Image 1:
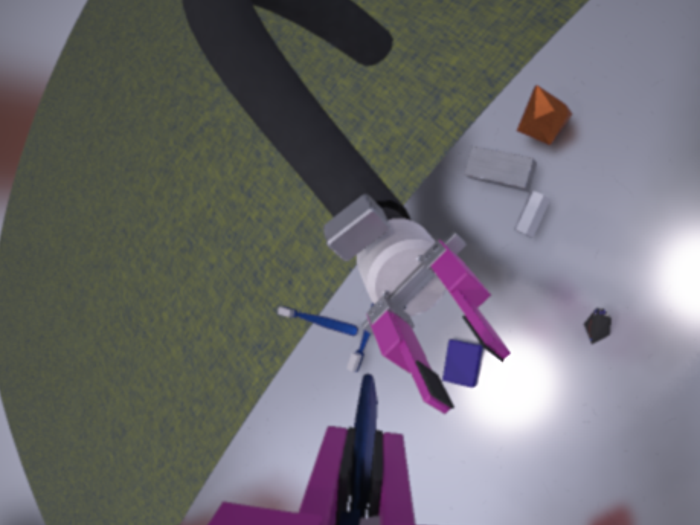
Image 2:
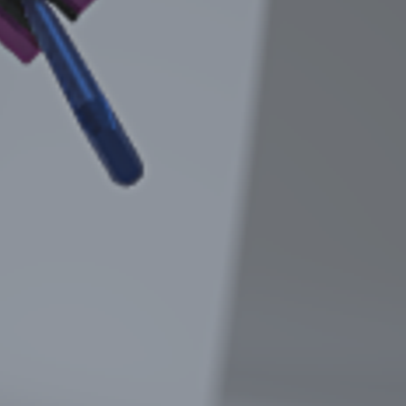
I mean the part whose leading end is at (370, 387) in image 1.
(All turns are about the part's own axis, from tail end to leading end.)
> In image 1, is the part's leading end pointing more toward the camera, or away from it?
away
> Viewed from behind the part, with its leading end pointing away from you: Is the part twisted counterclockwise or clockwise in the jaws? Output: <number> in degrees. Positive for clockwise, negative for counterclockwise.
-16
